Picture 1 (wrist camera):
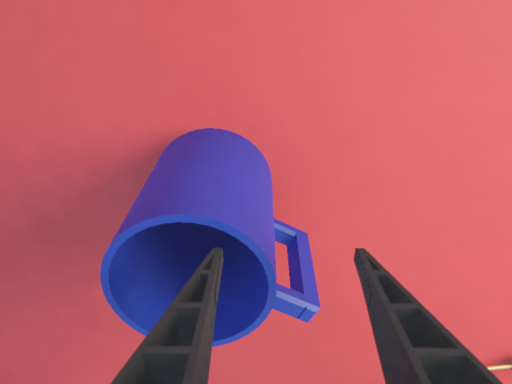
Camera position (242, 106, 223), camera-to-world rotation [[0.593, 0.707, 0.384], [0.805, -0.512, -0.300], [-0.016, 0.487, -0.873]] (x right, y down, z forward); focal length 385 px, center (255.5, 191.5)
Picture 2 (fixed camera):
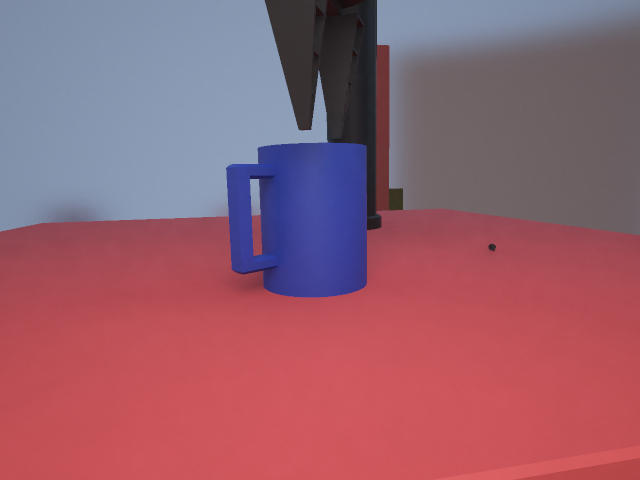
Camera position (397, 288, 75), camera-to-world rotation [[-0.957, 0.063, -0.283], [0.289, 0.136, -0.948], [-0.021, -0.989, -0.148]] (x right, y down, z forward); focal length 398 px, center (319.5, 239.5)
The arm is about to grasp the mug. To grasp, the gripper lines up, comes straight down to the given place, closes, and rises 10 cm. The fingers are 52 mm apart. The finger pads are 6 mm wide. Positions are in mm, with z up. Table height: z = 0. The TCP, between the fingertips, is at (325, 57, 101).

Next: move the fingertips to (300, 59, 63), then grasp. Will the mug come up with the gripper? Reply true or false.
false

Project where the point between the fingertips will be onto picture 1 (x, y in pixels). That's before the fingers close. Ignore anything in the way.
(255, 162)

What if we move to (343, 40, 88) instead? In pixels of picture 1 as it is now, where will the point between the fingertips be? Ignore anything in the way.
(276, 276)

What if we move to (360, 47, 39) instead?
(301, 234)

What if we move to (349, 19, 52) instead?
(250, 257)
